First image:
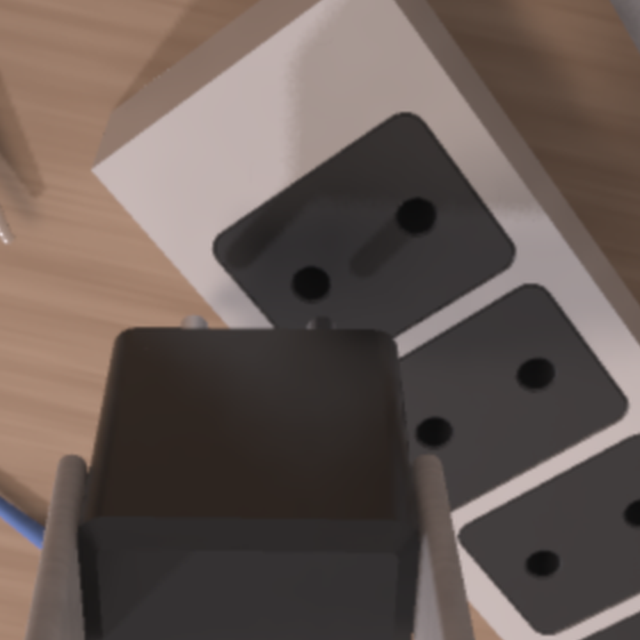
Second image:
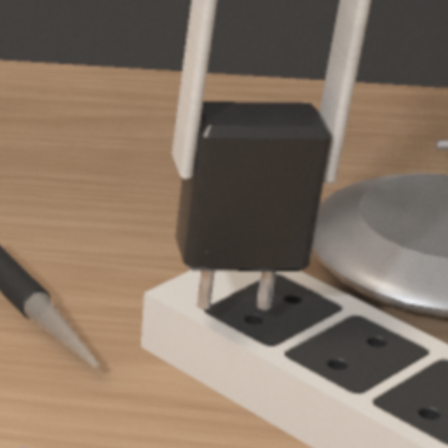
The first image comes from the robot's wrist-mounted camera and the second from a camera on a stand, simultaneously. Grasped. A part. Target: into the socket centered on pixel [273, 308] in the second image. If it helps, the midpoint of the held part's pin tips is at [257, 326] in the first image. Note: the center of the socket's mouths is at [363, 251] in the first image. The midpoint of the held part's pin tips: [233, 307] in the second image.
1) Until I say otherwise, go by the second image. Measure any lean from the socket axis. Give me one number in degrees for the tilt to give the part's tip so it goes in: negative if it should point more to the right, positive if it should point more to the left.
-2°
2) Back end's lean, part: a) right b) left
a
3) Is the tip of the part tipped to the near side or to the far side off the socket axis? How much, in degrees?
Near side, 1°
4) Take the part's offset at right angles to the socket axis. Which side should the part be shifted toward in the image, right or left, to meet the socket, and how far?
Right, 13 mm
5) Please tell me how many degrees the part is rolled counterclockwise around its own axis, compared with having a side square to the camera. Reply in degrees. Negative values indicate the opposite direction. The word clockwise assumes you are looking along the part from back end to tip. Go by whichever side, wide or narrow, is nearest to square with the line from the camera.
+15
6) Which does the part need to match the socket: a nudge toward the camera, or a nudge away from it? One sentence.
It needs a nudge away from the camera.
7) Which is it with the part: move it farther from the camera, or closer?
Move it farther from the camera, 13 mm.
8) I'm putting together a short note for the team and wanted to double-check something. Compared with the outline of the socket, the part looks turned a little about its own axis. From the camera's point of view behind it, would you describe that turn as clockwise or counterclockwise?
Clockwise
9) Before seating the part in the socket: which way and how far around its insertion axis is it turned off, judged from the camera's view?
clockwise 38°
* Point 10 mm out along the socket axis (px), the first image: [363, 284]
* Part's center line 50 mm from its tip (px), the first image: [250, 529]
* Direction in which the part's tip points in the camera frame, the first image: [0.02, -0.58, 0.81]
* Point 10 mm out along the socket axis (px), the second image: [276, 282]
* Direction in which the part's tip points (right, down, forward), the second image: [-0.03, 0.84, 0.54]
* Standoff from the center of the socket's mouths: 0.007 m
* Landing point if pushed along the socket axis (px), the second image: [231, 325]
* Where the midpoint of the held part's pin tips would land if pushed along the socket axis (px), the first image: [260, 303]
